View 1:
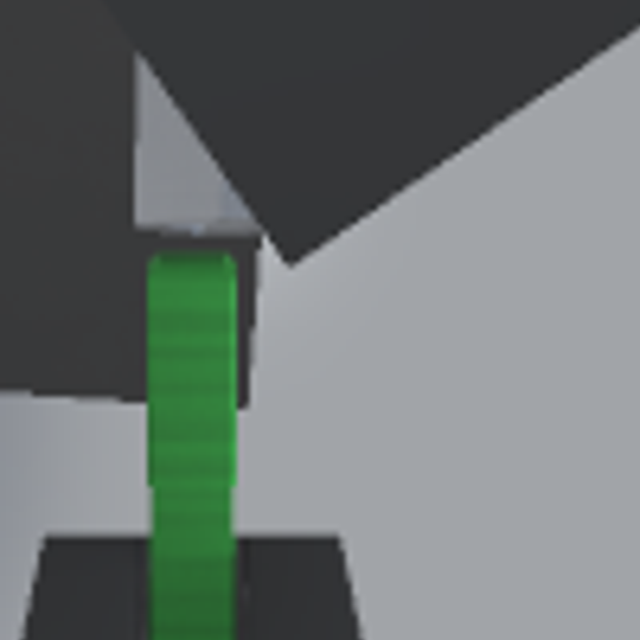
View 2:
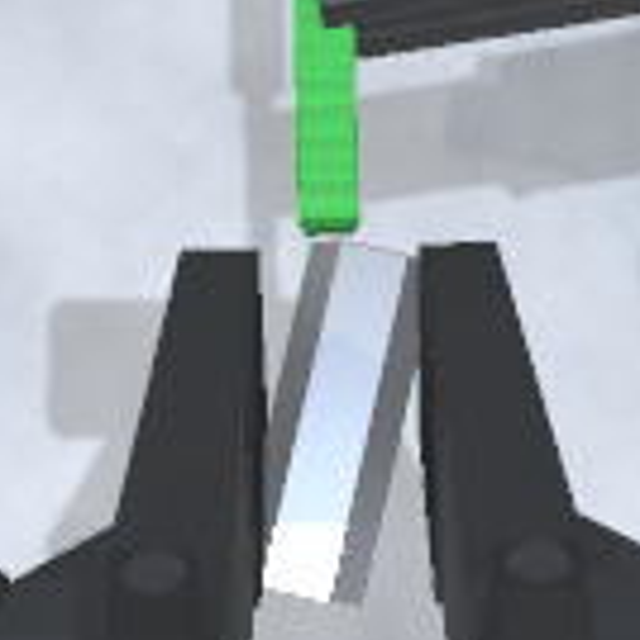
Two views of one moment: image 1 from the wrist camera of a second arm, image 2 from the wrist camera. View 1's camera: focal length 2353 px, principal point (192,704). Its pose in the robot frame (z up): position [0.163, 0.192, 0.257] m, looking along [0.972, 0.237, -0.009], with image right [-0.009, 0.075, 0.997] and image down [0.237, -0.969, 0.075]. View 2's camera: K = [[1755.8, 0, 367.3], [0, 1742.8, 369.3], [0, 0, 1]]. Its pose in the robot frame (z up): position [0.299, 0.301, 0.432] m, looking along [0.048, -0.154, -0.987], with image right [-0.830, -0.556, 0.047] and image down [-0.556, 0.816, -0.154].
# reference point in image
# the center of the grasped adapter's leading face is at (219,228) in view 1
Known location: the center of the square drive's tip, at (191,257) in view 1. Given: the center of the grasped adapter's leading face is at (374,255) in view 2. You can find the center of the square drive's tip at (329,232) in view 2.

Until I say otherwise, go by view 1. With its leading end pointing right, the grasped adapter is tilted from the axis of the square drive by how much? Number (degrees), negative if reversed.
-1
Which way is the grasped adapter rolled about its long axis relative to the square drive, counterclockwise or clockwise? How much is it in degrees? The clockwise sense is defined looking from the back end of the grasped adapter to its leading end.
30° clockwise
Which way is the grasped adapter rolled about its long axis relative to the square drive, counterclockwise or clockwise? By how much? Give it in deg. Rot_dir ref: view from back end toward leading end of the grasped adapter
30° clockwise
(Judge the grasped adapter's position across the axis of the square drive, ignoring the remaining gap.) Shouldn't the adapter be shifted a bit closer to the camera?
No
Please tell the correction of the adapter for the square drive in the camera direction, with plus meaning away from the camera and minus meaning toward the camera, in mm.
+4.6 mm
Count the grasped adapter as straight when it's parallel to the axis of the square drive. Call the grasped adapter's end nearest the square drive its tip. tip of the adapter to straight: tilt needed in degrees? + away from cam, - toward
+14°
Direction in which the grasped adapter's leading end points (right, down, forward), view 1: [-0.01, 0.99, 0.13]
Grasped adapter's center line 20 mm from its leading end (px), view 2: (331,442)
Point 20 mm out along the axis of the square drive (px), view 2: (334,421)
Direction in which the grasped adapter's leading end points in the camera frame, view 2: [0.22, -0.97, 0.10]
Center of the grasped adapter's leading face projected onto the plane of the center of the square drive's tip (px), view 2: (374,227)
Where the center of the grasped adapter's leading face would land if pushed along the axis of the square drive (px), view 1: (219,270)
